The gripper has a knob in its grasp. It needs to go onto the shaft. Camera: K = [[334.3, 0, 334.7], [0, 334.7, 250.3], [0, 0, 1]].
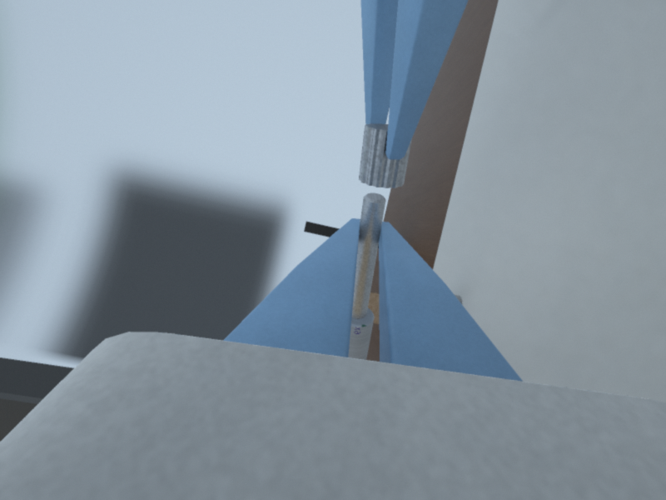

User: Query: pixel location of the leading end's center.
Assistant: [381, 181]
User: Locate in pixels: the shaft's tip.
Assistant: [375, 196]
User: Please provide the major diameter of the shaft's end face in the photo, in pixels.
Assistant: 18 px
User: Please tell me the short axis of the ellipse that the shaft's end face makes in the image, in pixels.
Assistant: 7 px
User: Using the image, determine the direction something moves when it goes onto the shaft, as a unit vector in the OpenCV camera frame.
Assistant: [-0.08, 0.85, 0.52]
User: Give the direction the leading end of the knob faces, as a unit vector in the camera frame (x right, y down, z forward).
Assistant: [-0.08, 0.88, 0.47]
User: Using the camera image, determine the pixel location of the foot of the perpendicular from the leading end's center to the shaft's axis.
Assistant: [377, 181]
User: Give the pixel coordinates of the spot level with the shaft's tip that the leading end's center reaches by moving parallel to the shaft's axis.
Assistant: [378, 196]
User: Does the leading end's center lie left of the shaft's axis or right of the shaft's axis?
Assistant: right
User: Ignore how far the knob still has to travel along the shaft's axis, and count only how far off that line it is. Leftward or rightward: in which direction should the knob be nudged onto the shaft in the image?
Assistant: Leftward
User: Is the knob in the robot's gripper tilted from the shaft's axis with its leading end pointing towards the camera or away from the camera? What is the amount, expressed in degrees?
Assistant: towards, 3°
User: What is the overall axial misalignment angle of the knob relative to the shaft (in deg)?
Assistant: 3°
